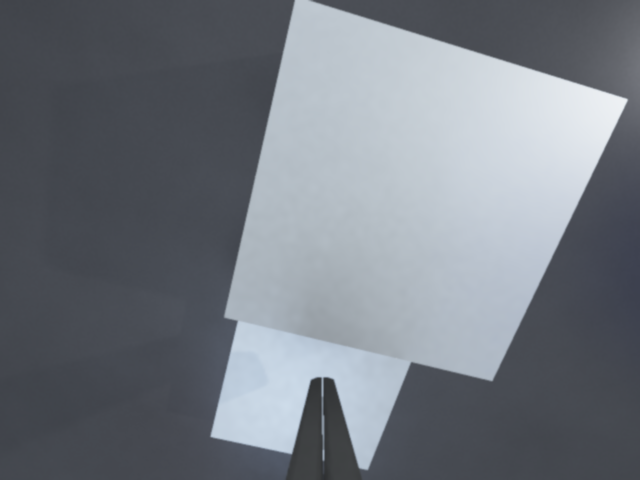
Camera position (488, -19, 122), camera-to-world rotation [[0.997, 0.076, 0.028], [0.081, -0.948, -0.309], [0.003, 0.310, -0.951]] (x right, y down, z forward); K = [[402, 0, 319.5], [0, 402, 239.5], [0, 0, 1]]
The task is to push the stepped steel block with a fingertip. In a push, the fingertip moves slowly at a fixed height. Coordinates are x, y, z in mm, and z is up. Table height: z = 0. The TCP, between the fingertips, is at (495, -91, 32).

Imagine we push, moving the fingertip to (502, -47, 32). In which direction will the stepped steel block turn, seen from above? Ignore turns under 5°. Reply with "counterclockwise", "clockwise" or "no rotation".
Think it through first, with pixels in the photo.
The push goes from (322, 390) to (369, 238).
In the photo, it goes mostly up.
The center of mass is at (361, 244). Projected to the push's height, it's at (365, 257).
The push's line passes through the center of mass.
Pushing up, through the center of mass, slides it with almost no turn.
Answer: no rotation

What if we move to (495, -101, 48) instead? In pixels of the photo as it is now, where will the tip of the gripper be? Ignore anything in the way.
(319, 468)
